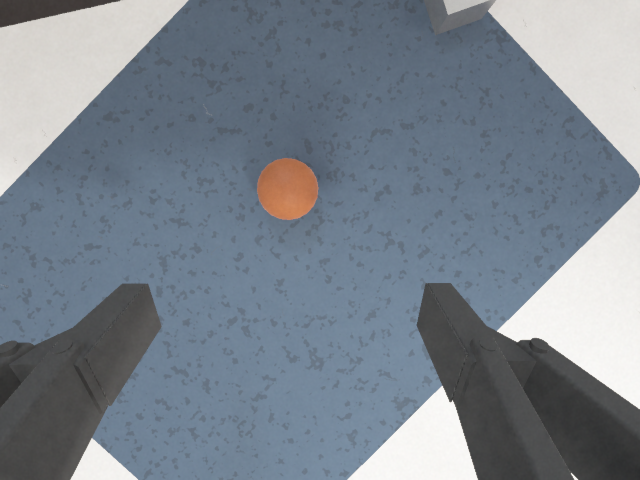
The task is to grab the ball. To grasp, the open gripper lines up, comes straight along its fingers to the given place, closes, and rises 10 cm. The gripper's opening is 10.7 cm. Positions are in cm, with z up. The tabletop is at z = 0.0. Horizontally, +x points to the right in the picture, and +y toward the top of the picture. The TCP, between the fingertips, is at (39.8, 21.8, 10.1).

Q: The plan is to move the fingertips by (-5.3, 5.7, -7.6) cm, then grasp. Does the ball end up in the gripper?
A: No.

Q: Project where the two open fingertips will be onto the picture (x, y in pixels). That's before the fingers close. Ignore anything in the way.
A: (133, 188) and (298, 189)
